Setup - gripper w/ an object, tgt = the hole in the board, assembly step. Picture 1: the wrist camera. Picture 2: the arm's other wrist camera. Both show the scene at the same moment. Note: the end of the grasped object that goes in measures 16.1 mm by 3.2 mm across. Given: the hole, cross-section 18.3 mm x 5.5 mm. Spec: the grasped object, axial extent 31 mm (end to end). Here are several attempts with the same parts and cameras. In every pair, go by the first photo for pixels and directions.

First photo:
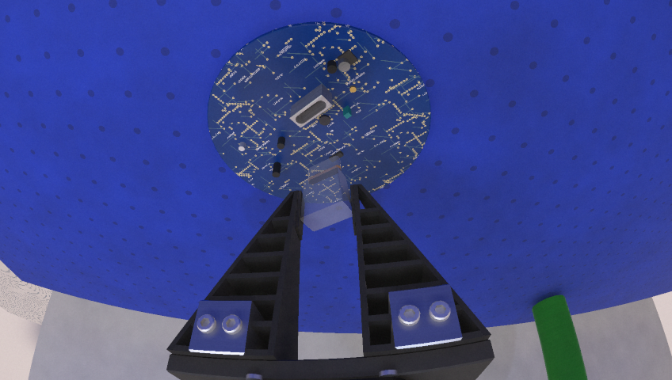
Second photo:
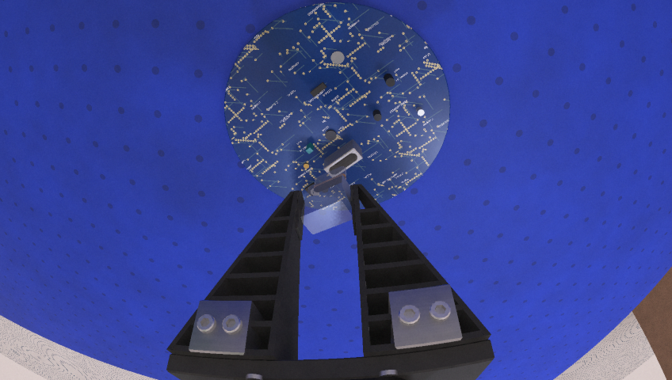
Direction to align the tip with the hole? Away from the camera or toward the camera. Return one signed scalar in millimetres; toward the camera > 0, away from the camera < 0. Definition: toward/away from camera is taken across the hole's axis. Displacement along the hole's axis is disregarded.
9.7
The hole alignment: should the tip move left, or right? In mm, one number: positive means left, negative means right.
6.7
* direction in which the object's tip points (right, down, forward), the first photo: [-0.07, -0.73, 0.68]

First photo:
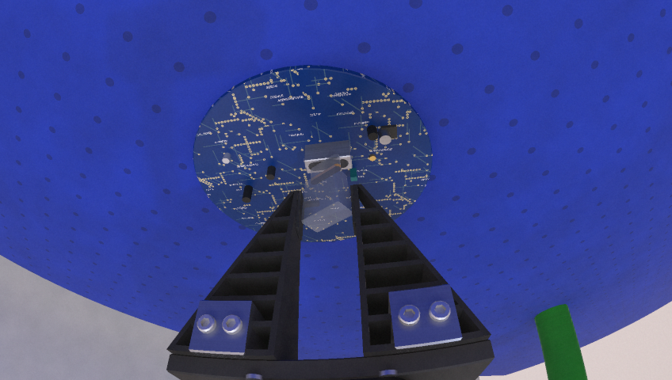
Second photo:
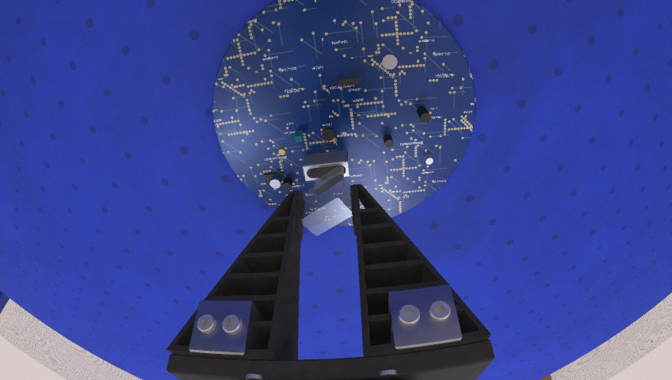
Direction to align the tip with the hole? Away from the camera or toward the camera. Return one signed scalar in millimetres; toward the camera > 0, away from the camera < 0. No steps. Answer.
-1.6
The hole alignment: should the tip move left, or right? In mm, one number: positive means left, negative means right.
-1.5
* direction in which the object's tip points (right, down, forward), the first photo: [-0.05, -0.75, 0.66]

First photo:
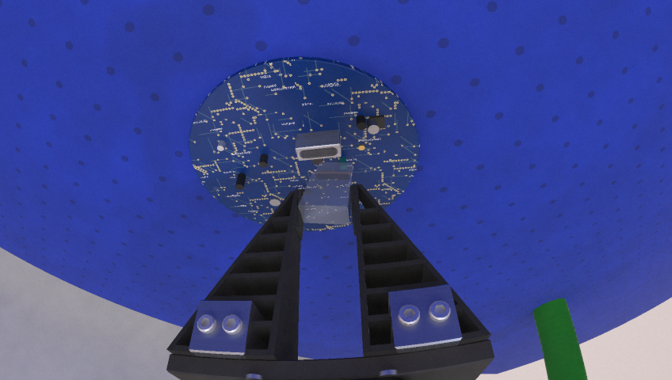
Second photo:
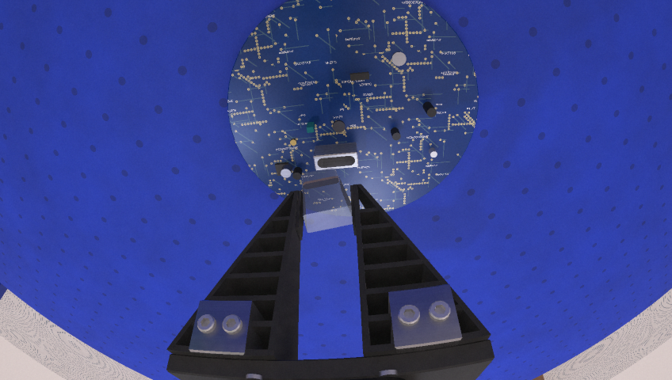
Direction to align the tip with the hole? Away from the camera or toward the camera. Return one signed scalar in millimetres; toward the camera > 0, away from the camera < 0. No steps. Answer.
-0.7
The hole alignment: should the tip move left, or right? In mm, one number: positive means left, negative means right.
8.0
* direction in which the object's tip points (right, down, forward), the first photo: [0.15, -0.68, 0.72]
